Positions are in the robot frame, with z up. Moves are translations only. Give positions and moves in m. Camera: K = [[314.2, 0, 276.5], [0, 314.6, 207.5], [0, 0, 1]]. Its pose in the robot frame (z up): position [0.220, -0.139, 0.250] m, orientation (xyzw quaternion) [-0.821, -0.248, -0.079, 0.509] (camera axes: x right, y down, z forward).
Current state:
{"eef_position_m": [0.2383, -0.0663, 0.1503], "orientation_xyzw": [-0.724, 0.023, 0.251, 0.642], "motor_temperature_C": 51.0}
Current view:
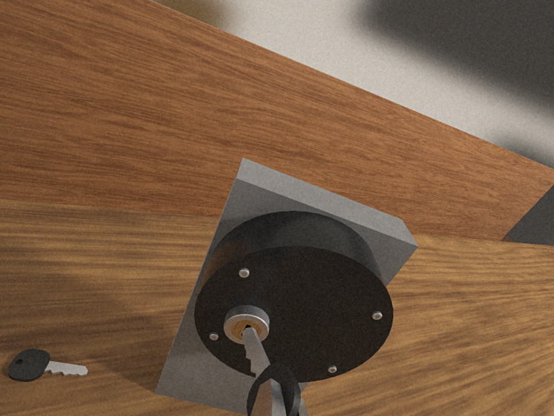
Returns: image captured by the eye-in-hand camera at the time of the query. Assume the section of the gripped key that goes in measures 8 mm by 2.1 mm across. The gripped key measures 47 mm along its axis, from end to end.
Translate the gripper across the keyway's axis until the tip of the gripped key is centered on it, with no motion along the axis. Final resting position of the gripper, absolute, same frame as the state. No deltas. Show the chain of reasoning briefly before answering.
Now at [0.2383, -0.0663, 0.1503]
Move by [0.0009, 0.0003, -0.0035]
x: 0.2383 + 0.0009 = 0.2392
y: -0.0663 + 0.0003 = -0.0660
z: 0.1503 - 0.0035 = 0.1468
Answer: [0.2392, -0.0660, 0.1468]

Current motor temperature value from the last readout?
51.0 C
